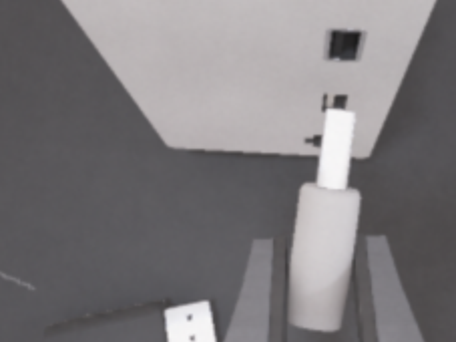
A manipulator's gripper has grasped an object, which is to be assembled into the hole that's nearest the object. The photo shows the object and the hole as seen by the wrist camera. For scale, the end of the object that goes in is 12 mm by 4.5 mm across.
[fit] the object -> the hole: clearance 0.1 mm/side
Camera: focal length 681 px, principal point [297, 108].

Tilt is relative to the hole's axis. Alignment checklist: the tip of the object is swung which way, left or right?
right

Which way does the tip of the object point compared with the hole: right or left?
Right

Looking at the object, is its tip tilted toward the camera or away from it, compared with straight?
toward

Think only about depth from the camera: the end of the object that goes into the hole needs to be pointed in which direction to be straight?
Away from the camera
